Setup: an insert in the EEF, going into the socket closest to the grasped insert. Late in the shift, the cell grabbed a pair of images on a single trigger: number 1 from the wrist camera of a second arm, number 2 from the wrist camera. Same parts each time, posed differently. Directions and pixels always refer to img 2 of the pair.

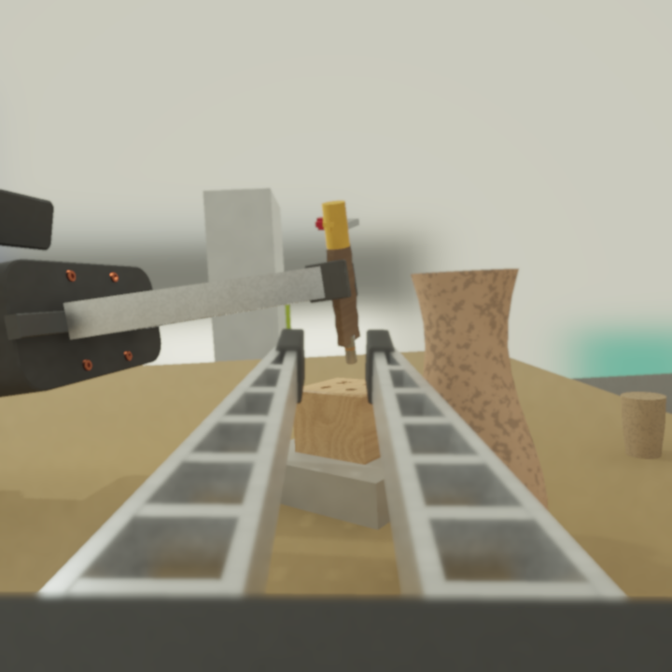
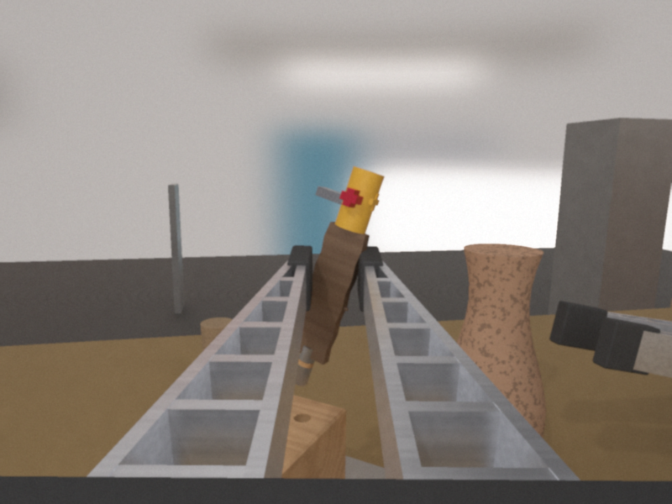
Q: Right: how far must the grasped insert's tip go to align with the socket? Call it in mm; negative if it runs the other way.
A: +1.0
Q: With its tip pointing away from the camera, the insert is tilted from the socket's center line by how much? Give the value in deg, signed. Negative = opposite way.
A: +2
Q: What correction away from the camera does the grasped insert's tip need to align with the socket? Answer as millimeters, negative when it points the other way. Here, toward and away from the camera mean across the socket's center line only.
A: -0.7
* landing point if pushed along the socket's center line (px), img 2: (299, 416)
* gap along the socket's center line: 12.6 mm

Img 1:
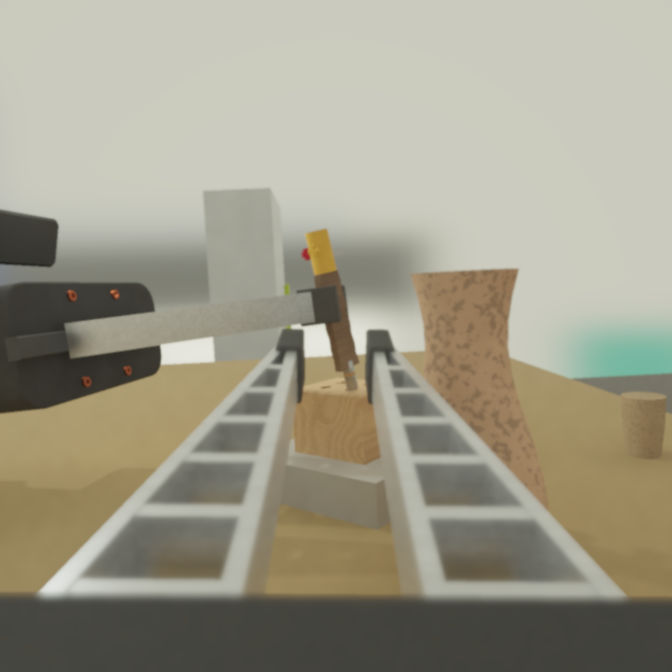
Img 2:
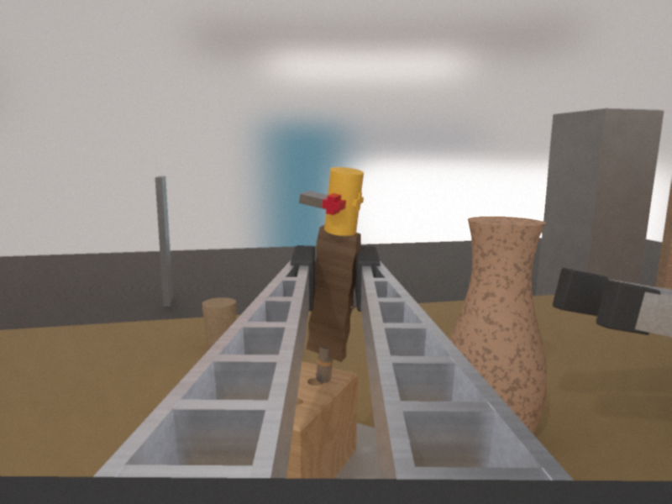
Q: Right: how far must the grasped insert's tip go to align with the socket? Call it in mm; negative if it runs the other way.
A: -2.6
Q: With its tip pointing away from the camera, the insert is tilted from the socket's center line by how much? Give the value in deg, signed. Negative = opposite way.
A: +10
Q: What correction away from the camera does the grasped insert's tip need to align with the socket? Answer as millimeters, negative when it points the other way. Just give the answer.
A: -1.1
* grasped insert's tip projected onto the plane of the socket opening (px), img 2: (323, 380)
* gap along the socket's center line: 0.6 mm

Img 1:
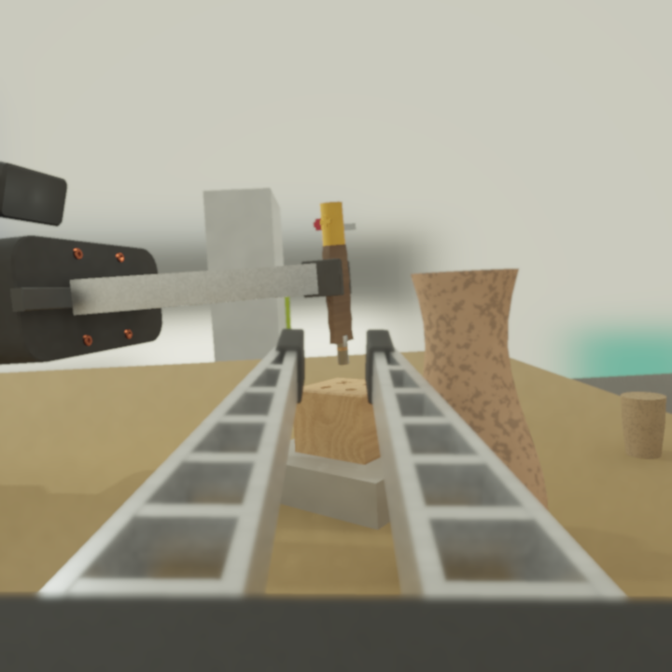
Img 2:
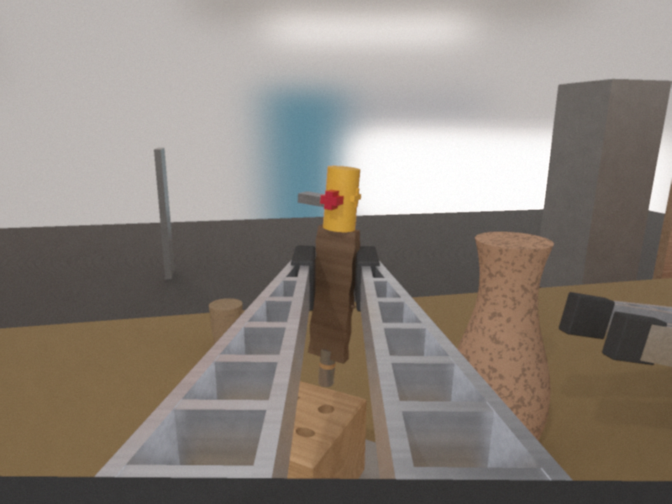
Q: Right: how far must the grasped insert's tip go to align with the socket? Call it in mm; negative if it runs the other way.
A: +0.1
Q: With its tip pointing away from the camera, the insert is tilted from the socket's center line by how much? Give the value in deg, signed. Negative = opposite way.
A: +1
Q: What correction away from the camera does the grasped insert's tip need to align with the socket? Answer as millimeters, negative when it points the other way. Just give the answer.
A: +3.0
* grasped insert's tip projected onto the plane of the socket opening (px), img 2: (325, 413)
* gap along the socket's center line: 11.9 mm

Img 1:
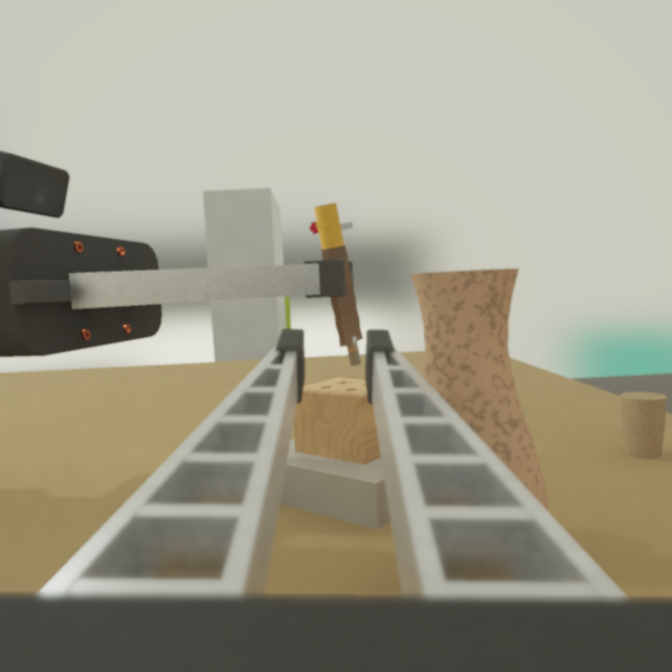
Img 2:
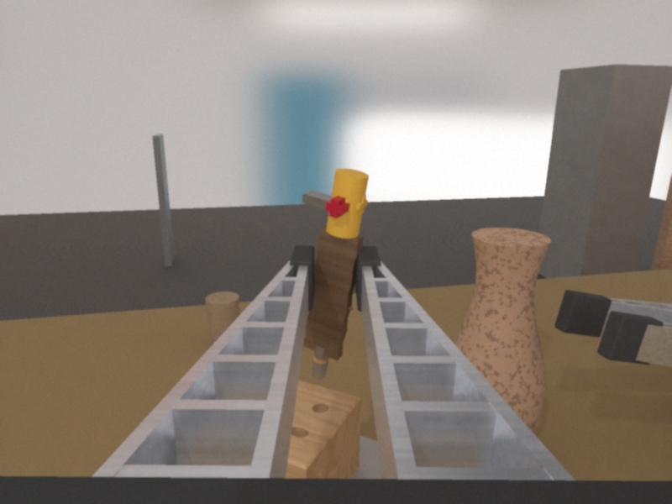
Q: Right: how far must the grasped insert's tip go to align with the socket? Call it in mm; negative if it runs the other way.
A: +0.7
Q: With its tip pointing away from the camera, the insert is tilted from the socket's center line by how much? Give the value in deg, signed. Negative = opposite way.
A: +7
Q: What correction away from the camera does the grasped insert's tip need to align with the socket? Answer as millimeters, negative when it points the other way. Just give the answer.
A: -2.6
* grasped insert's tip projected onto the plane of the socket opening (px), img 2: (318, 403)
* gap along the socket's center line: 11.6 mm

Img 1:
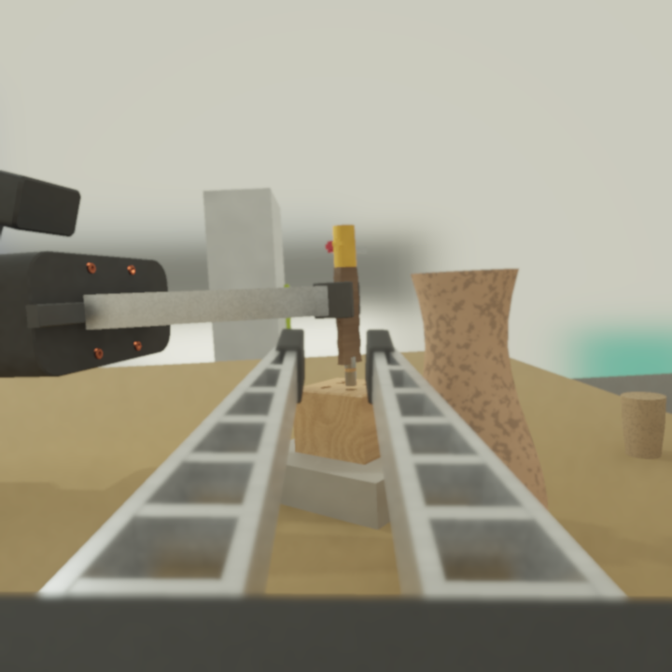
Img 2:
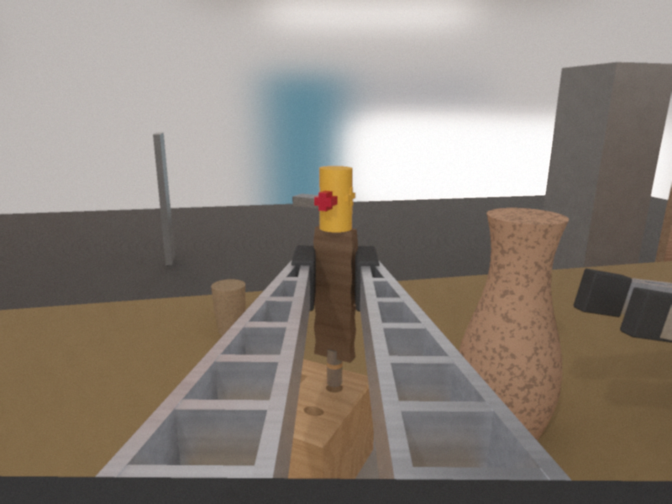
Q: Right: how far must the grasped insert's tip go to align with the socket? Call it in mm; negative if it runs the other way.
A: 0.0
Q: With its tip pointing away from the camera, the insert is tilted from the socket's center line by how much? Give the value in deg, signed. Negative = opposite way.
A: 0
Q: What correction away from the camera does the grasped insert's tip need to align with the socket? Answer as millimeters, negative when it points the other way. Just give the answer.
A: 0.0
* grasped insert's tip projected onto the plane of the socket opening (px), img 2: (334, 387)
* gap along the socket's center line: 1.9 mm
